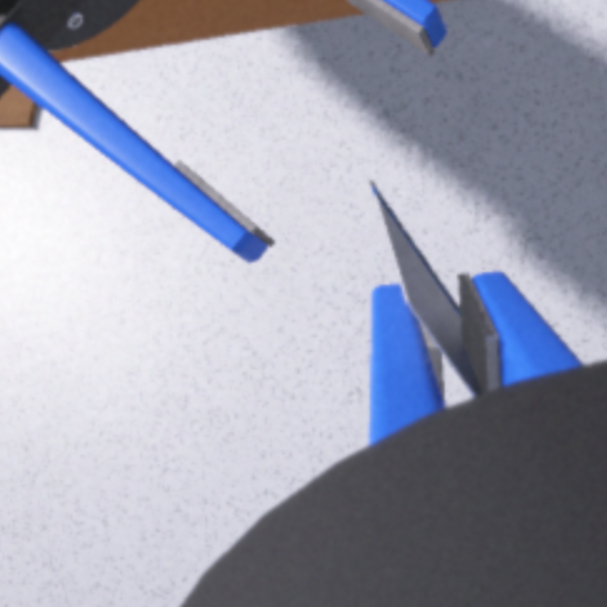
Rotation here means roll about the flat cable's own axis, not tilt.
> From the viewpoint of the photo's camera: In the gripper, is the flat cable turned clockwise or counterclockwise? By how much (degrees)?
28° counterclockwise
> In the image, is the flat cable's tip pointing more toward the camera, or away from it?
Away
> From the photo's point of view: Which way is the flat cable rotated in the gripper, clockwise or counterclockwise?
Counterclockwise
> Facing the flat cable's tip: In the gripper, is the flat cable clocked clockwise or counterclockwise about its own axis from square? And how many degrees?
28° clockwise
